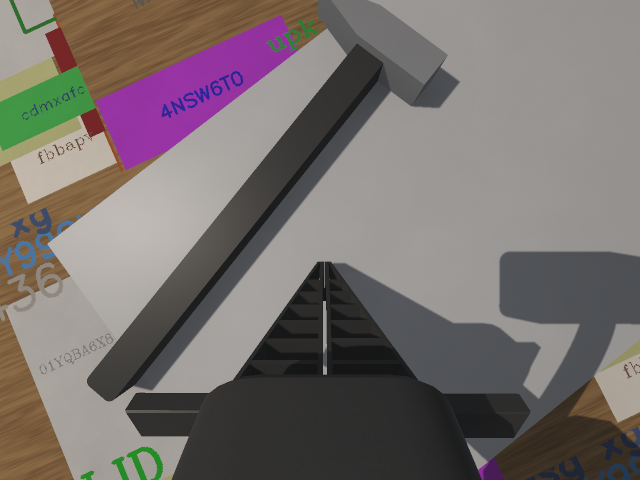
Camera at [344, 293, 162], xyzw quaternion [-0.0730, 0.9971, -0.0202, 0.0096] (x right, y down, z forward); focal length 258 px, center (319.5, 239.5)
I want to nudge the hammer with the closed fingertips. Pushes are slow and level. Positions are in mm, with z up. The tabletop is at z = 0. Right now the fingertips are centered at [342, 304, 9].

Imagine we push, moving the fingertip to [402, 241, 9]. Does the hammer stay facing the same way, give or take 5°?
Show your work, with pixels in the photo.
The push goes from [324, 269] to [242, 150].
In the photo, it goes mostly up.
The center of mass is at [360, 77].
The push's line passes left of the center of mass.
Pushing up, left of the center of mass, turns it clockwise.
Answer: No

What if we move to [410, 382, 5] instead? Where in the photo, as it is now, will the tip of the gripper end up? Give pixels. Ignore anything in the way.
[194, 381]

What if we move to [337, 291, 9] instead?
[336, 249]
